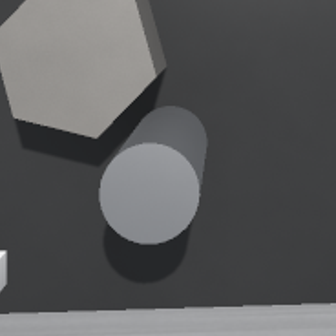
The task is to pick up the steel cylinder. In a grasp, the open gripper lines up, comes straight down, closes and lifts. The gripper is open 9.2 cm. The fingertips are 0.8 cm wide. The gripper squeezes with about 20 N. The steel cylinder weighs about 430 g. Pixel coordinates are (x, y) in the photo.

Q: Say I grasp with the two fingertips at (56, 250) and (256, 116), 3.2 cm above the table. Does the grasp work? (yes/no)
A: yes
